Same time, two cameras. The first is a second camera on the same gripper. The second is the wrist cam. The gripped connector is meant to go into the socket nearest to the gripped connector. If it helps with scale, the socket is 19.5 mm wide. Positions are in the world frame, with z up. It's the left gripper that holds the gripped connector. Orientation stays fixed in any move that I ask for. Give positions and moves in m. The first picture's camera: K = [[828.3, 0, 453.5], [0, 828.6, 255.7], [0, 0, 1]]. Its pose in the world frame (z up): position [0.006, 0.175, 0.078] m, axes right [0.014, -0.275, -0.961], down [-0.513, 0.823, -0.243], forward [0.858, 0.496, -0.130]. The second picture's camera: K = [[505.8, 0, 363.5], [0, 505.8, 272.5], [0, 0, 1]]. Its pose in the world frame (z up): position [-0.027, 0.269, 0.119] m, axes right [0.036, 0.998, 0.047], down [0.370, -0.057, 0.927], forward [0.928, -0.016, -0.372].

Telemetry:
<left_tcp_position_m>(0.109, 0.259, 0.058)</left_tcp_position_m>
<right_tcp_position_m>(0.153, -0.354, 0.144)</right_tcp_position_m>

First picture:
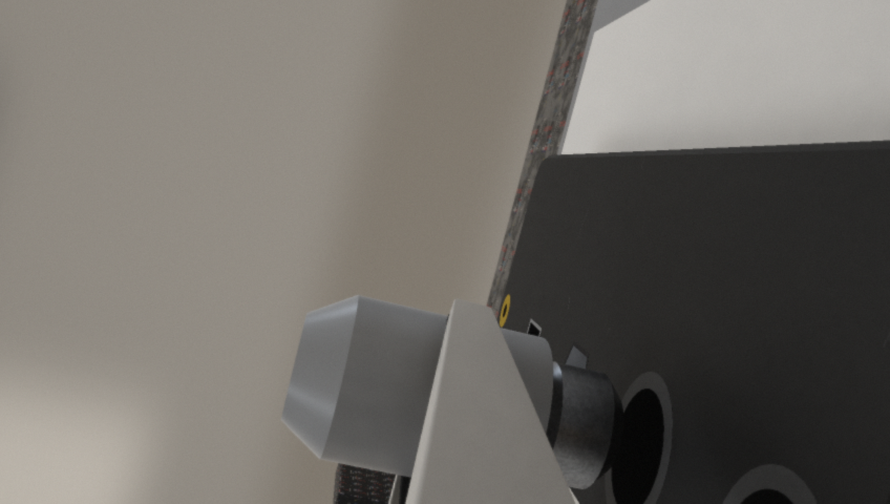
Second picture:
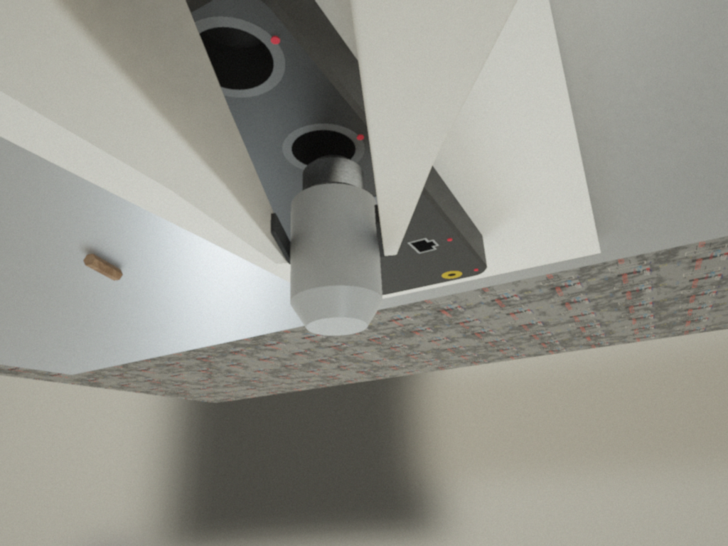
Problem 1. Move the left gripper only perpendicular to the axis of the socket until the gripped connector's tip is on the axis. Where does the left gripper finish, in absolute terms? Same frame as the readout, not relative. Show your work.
Now at (0.109, 0.259, 0.058)
Move by (-0.005, -0.002, 0.000)
x: 0.109 - 0.005 = 0.104
y: 0.259 - 0.002 = 0.257
z: 0.058 + 0.000 = 0.058
So: (0.104, 0.257, 0.058)
